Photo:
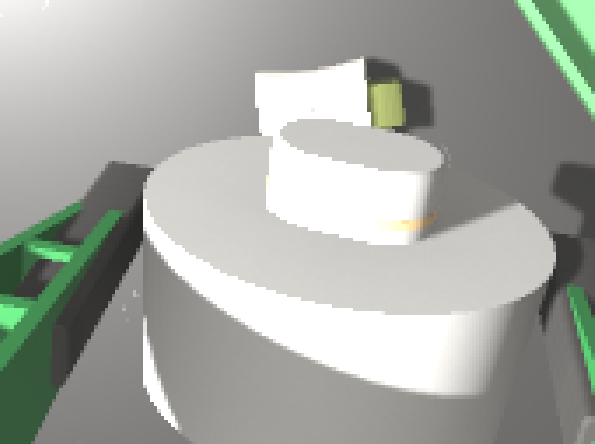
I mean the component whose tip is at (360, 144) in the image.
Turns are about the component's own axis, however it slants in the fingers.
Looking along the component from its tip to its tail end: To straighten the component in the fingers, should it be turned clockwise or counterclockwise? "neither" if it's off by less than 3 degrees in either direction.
Counterclockwise
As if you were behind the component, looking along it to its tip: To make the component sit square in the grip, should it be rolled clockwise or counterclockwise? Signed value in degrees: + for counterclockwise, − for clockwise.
-8.3
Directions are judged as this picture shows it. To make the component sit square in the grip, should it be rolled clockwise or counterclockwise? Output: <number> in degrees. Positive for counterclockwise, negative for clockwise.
8.3
